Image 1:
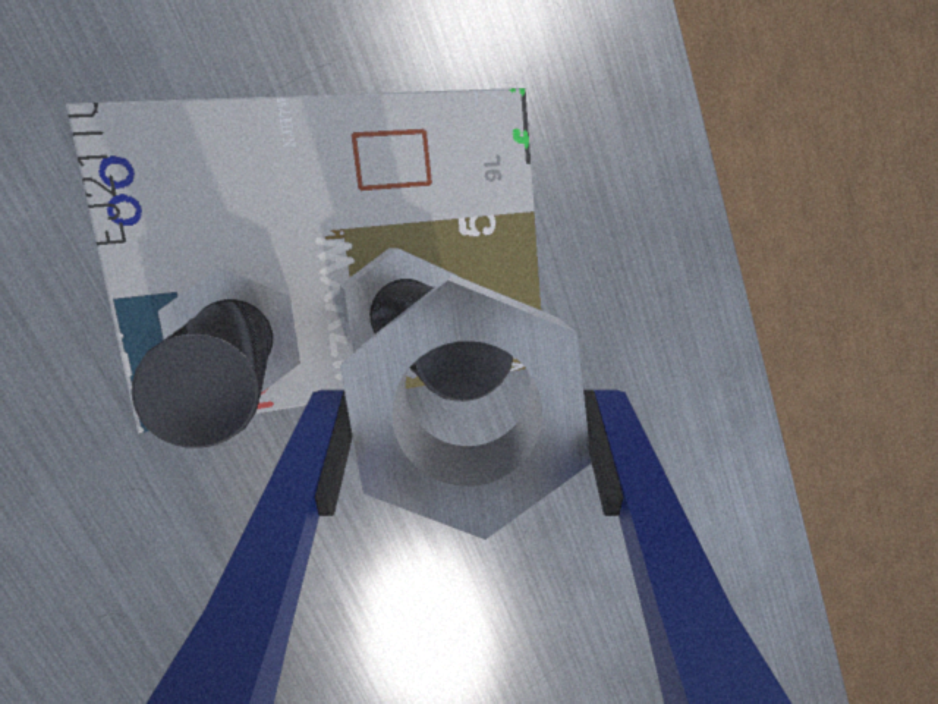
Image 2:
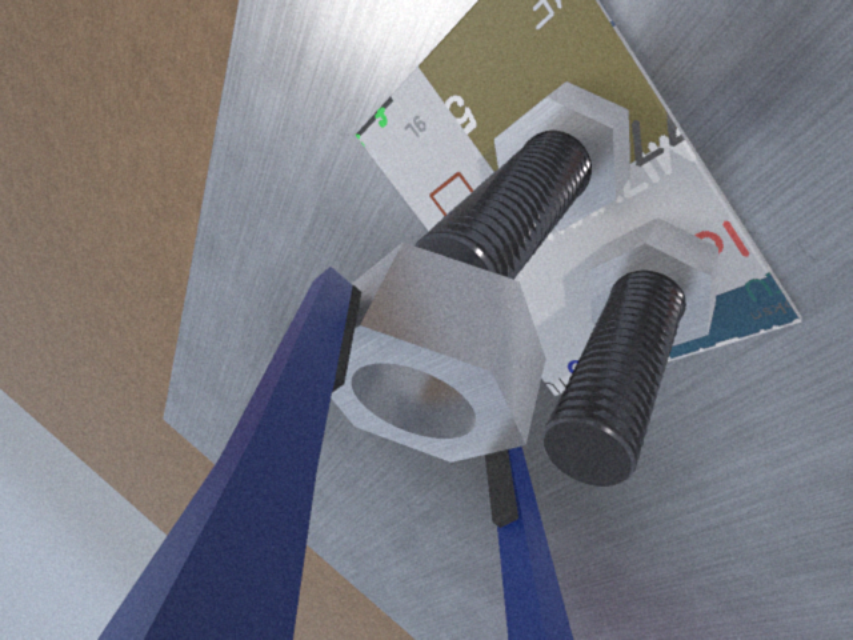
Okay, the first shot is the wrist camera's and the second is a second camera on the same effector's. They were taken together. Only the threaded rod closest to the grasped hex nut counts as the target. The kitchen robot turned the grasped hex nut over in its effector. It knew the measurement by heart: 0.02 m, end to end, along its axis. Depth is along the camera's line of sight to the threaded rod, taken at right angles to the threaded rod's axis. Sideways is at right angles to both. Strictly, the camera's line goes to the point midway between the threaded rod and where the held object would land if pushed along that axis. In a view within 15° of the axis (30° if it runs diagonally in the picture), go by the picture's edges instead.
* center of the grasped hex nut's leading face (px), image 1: (467, 386)

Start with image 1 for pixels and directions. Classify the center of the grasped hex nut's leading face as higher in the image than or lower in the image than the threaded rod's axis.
lower

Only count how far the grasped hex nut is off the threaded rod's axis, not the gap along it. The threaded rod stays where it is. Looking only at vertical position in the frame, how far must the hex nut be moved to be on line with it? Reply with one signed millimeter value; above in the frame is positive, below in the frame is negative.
+4 mm
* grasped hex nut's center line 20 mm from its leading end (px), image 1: (467, 414)

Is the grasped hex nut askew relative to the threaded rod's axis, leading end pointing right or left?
right
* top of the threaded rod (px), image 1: (466, 351)
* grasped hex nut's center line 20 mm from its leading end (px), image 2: (412, 401)
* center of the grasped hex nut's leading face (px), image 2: (444, 322)
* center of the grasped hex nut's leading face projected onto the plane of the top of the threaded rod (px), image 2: (473, 288)
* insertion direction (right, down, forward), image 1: [-0.28, -0.17, 0.94]
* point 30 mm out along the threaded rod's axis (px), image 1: (515, 380)

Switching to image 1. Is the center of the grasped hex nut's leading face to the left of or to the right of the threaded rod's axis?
left

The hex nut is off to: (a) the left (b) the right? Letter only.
a
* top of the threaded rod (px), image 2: (450, 279)
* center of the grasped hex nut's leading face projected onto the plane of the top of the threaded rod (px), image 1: (449, 371)
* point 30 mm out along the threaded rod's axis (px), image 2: (379, 356)

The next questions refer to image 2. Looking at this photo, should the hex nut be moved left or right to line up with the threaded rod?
It should be moved left.

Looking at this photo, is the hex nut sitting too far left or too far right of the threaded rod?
It's sitting too far right.
